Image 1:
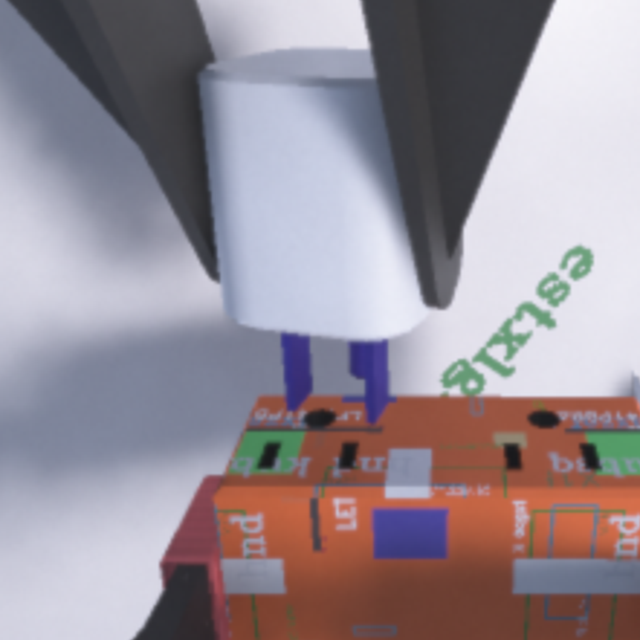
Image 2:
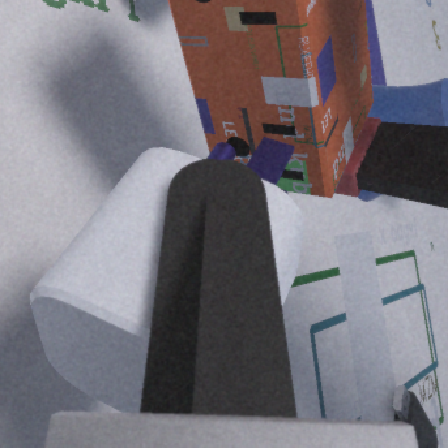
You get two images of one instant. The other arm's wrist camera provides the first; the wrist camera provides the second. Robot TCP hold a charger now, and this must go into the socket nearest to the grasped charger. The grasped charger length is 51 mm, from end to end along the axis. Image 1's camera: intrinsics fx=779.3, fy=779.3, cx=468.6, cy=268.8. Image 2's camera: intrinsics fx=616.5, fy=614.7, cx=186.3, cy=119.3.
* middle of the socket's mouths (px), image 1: [314, 437]
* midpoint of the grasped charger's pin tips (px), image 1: [351, 391]
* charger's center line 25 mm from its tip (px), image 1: [344, 243]
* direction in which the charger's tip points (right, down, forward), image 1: [-0.02, 0.93, 0.37]
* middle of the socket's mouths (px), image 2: [261, 149]
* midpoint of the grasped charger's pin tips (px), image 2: [252, 158]
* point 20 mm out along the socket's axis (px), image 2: [225, 210]
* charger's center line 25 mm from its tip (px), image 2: [199, 247]
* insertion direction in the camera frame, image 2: [0.45, -0.59, 0.68]
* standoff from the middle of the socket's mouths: 11.0 mm
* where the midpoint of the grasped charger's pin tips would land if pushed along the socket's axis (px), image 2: [271, 126]
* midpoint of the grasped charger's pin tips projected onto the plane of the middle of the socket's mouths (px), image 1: [353, 449]
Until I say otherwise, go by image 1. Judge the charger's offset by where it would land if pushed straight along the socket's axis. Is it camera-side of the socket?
Yes.
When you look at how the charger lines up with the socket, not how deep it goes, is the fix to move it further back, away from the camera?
Yes
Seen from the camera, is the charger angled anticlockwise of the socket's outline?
No
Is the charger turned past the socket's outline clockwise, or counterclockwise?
clockwise
